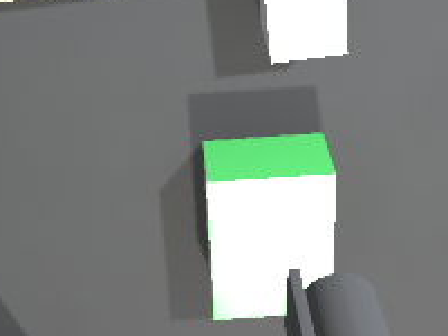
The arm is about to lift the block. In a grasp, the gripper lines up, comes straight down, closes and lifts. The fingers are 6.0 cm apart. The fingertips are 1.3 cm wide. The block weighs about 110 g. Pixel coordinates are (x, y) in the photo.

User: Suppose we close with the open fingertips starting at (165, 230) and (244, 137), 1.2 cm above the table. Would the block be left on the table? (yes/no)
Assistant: yes
